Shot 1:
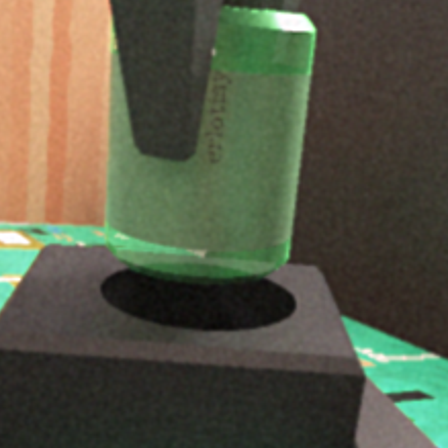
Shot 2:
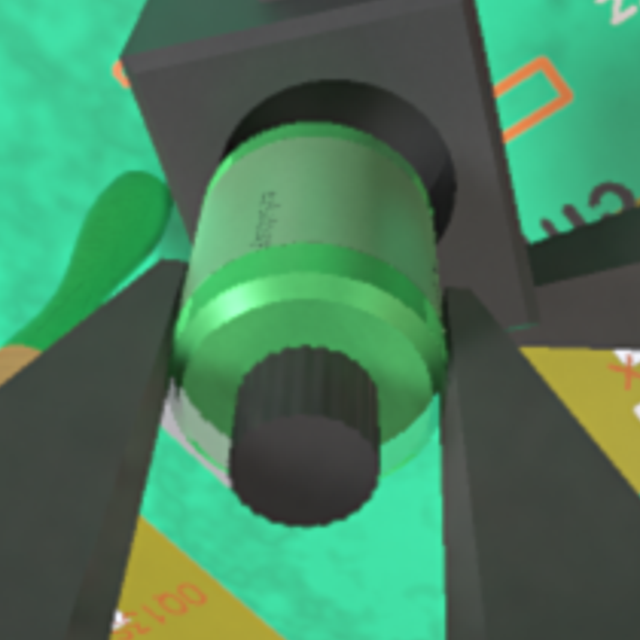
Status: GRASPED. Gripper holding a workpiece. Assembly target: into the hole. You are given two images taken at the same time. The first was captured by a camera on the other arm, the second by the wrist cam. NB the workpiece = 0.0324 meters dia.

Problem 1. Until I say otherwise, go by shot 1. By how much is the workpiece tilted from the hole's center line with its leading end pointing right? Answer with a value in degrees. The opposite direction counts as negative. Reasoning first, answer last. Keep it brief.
Leading end at [197, 256]
30 mm back along its center line: [209, 82]
If it were straight, that would be at [211, 82]
The difference has a component of 1.8 px left
At about 6.12 px/mm, that's 1.8 / 6.12 = 0.3 mm
Its back end leans asin(0.3 / 30) = 1° that way, so its leading end points right
Answer: 1
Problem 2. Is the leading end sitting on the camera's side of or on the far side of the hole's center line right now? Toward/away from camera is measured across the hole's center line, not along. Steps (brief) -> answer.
Shot 1: leading end at [197, 256], hole at [200, 293]
Shot 2: leading end at [318, 220], hole at [338, 190]
Let g be the gap along the axis, d the offset away from shot 1's camera, and s the offset to the right in shot 1
s ≈ -1.1 mm
In shot 1 it looks 6.4 mm out along the axis: 0.94 g + 0.34 d = 6.4
In shot 2 it looks -2.5 mm across the axis (right is positive): -0.96 d - 0.29 s = -2.5
Solving: g = 5.7 mm, d = 2.9 mm
Answer: far side
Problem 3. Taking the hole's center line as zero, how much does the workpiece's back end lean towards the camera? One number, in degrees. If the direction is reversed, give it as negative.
1
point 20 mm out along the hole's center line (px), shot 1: [209, 182]
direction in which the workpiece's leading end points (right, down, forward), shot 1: [-0.11, 0.91, 0.40]
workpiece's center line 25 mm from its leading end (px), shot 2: [313, 319]
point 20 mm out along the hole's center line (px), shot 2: [333, 261]
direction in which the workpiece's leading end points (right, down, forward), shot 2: [-0.07, -0.56, 0.83]
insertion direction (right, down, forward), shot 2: [-0.06, -0.55, 0.83]
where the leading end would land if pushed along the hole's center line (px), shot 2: [320, 200]
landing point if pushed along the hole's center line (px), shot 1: [194, 287]
